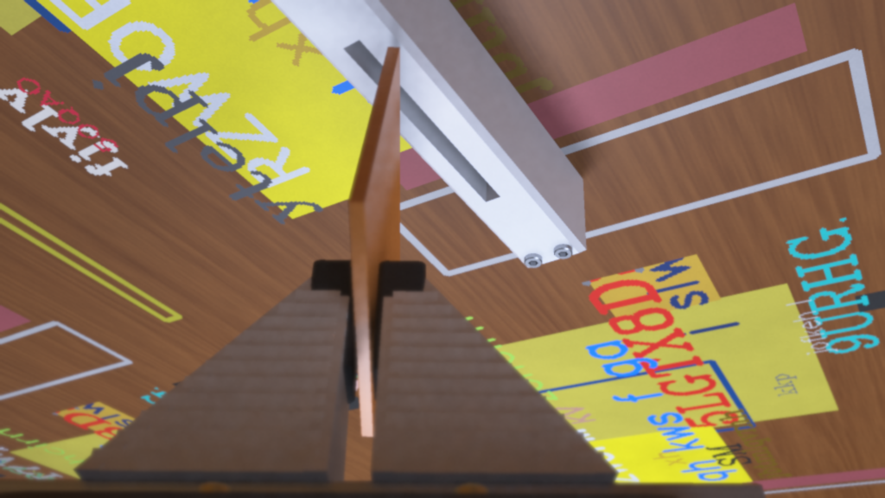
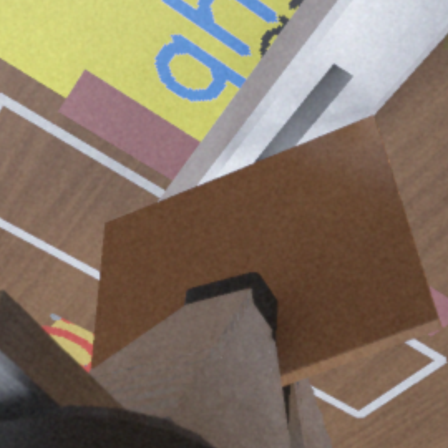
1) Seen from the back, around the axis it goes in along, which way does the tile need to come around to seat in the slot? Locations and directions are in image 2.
Counterclockwise

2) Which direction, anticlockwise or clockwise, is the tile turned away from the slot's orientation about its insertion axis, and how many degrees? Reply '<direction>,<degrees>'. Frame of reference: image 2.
clockwise,35.1

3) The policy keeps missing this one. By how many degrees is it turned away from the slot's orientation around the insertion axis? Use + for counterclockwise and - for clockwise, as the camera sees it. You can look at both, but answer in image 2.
-35.1°

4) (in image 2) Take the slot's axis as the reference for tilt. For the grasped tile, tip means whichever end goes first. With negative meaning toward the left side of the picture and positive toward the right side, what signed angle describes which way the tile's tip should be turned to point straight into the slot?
+12.4°

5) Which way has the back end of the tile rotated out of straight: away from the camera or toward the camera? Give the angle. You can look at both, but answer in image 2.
Toward the camera, 8.3°

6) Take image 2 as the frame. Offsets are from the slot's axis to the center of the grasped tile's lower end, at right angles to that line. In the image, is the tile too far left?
Yes

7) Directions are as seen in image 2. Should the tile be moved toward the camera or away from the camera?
away from the camera

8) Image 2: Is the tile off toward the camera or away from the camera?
toward the camera
